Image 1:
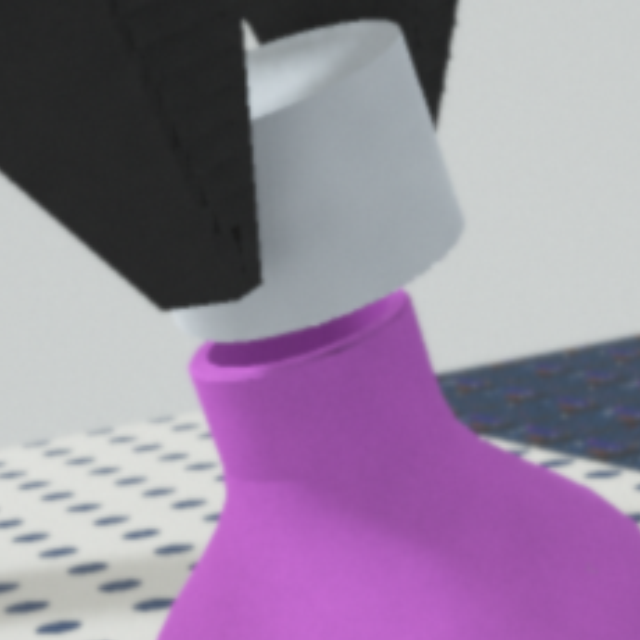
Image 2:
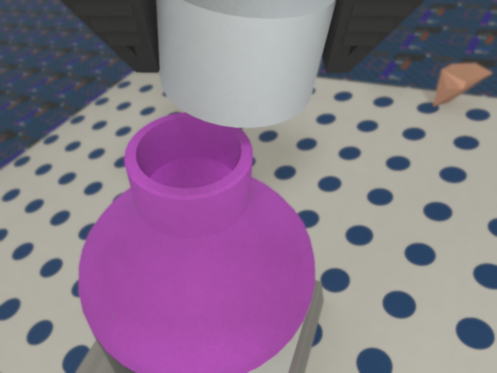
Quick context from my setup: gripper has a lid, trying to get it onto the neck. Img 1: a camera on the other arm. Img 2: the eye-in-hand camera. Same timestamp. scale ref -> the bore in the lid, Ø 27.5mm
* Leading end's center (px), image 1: [320, 271]
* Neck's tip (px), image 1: [297, 327]
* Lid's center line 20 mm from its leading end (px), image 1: [254, 94]
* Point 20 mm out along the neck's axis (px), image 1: [242, 162]
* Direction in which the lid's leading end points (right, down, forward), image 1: [0.33, 0.86, 0.38]
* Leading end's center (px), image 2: [237, 80]
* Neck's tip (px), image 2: [189, 149]
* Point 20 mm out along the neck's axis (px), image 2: [181, 64]
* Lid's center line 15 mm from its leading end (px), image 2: [244, 11]
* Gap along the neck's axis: 9.3 mm
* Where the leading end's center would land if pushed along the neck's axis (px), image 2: [236, 115]
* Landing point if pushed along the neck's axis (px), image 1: [346, 351]

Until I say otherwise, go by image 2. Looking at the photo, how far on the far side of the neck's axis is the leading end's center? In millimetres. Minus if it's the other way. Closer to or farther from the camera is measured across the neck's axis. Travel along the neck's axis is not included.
11.4

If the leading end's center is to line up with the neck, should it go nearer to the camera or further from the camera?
Nearer

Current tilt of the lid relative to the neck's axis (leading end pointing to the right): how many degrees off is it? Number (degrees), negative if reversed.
-4

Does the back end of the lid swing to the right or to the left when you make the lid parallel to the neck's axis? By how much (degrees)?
Left, 4 degrees

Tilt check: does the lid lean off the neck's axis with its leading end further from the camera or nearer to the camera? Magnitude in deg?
0 degrees

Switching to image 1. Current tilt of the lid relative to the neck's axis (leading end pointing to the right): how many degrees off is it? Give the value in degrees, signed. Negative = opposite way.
2

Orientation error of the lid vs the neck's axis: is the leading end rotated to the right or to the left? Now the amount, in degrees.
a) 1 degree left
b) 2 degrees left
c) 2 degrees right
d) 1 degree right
c
